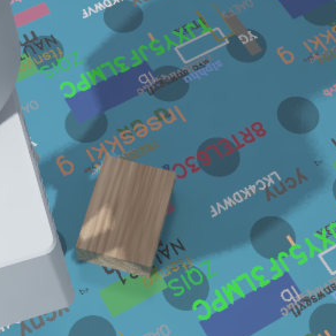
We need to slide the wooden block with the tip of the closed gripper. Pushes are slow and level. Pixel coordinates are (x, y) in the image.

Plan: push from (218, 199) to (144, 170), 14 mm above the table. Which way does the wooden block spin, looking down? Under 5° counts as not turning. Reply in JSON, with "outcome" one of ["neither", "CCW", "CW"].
{"outcome": "CCW"}
